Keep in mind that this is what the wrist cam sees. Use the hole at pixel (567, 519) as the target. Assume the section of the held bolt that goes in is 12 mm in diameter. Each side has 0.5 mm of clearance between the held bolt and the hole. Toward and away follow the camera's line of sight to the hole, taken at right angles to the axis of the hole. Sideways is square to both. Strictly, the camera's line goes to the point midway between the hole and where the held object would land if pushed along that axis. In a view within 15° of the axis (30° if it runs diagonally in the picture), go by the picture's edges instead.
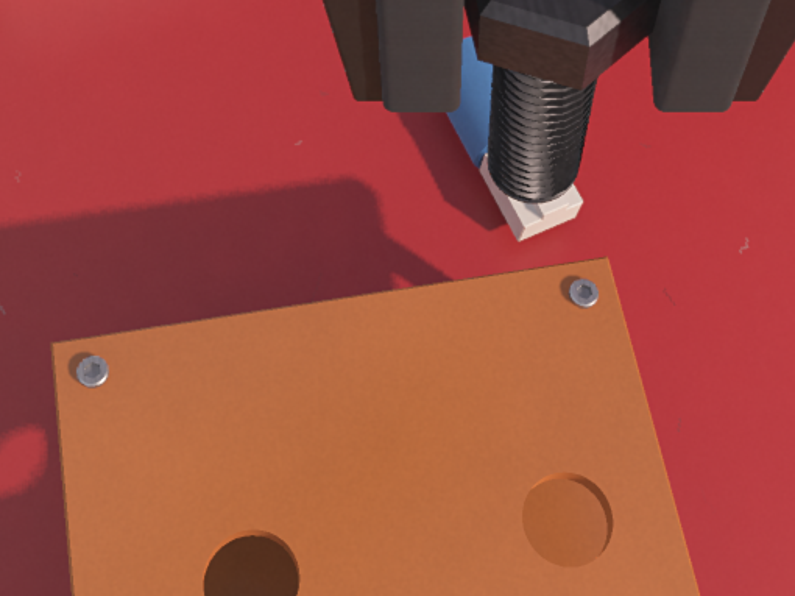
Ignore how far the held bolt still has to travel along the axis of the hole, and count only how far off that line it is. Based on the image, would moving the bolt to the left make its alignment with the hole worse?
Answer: Yes
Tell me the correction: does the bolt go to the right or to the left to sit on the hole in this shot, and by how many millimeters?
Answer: To the right, 28 millimeters
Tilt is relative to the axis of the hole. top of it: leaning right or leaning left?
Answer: left
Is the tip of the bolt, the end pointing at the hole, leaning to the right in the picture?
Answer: Yes
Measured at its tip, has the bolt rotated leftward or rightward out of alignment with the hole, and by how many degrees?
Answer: Rightward, 6°
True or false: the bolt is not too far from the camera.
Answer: False
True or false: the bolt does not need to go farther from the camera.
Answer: True
